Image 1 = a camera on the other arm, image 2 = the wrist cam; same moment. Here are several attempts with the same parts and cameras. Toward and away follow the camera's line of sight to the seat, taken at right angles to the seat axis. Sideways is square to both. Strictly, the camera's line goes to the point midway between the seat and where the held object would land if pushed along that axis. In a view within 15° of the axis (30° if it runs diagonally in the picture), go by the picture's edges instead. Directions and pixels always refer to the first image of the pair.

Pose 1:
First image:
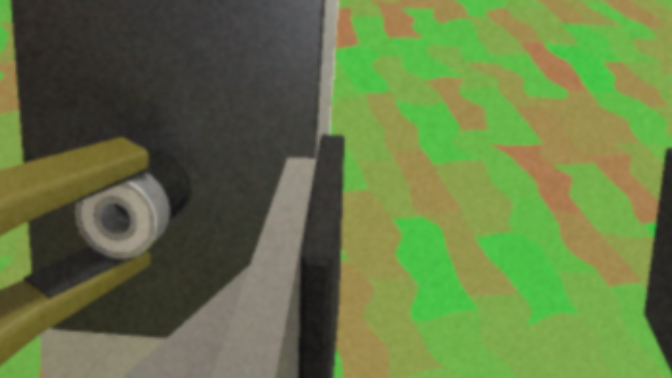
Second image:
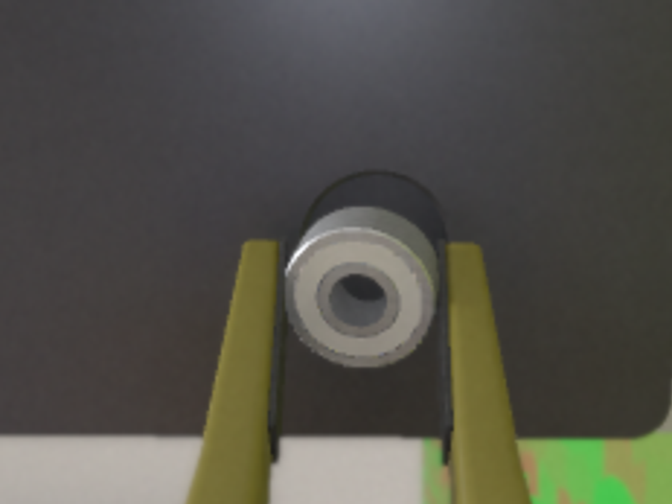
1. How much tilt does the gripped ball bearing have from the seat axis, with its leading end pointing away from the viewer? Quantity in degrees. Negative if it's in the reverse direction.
4
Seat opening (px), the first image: x=146, y=188
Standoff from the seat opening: 10 mm

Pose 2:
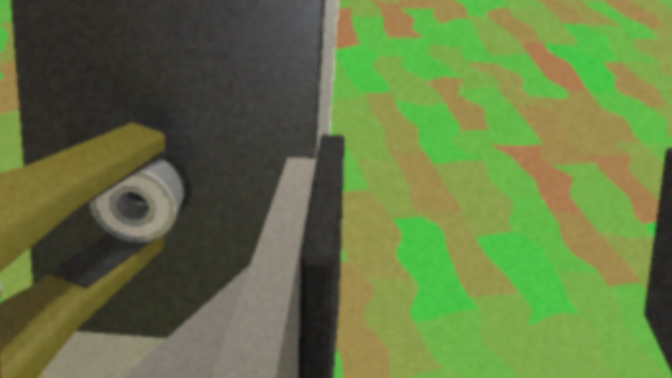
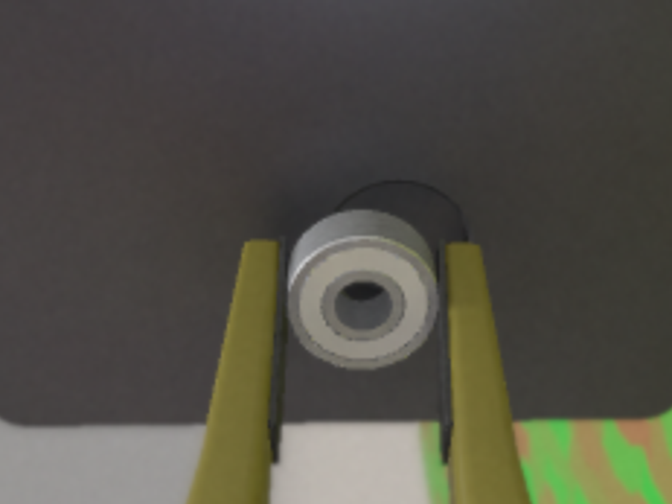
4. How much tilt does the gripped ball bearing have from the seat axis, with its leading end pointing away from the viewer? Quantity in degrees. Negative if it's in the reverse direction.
-2
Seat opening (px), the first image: x=146, y=188
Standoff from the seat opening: 8 mm

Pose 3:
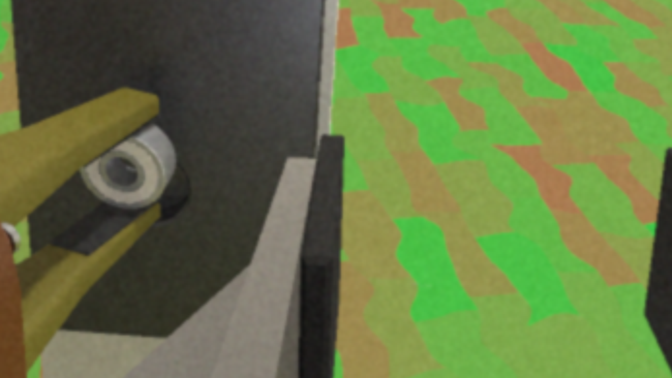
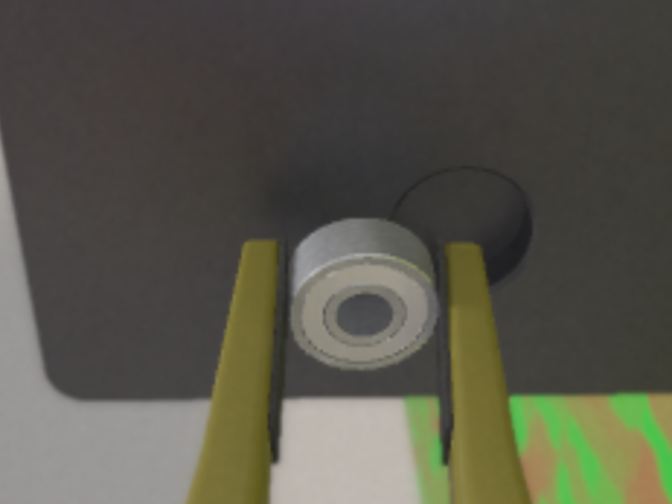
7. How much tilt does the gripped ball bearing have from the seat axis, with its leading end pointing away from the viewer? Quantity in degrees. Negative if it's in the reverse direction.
-5
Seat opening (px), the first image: x=146, y=188
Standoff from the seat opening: 10 mm

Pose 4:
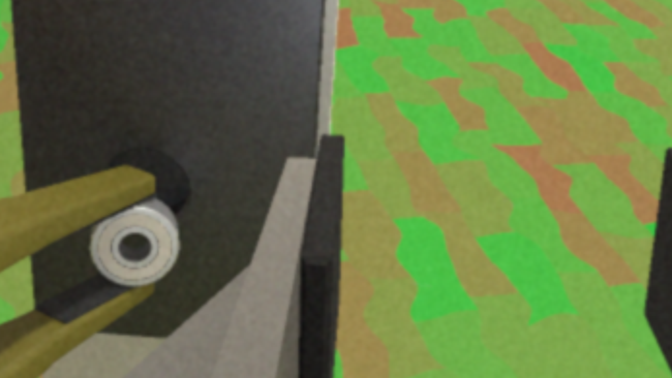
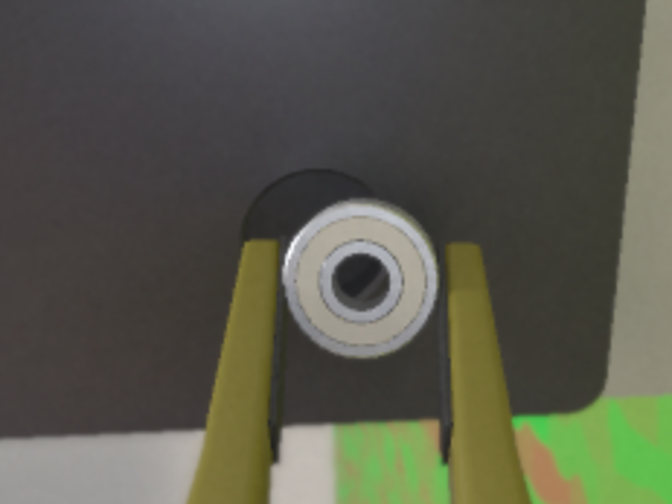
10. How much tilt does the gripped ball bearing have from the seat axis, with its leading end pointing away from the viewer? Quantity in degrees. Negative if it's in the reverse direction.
12
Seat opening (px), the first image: x=146, y=188
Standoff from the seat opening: 11 mm
